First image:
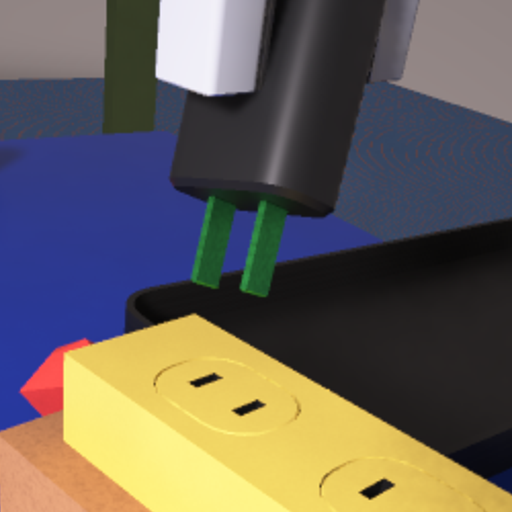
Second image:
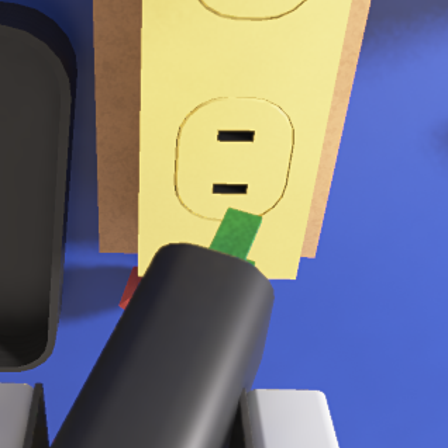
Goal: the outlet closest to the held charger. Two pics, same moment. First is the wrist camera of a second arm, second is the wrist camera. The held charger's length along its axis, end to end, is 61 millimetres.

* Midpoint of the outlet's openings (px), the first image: (226,393)
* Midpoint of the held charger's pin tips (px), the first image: (228,289)
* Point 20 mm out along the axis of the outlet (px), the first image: (239,301)
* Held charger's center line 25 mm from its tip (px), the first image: (259,153)
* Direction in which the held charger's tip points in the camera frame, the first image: [-0.22, 0.96, 0.16]
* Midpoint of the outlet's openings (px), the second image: (232,163)
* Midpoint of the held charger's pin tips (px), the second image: (242,236)
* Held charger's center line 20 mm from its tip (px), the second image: (205,321)
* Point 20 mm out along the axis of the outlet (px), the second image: (243,218)
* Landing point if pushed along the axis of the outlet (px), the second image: (231,176)
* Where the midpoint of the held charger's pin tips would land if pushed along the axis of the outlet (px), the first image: (215,386)
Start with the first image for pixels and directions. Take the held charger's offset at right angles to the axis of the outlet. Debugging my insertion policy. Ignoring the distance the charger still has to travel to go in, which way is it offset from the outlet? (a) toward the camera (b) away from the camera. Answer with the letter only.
b
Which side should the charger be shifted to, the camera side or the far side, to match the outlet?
The camera side, 2 mm.
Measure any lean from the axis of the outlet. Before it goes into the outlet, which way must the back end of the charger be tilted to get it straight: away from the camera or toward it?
The back end must be tilted 26° toward the camera.
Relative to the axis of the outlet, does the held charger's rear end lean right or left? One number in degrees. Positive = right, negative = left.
5
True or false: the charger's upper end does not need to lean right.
true
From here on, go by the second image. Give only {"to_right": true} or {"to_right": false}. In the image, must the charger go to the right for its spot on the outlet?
{"to_right": true}
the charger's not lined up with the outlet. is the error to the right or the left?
to the left
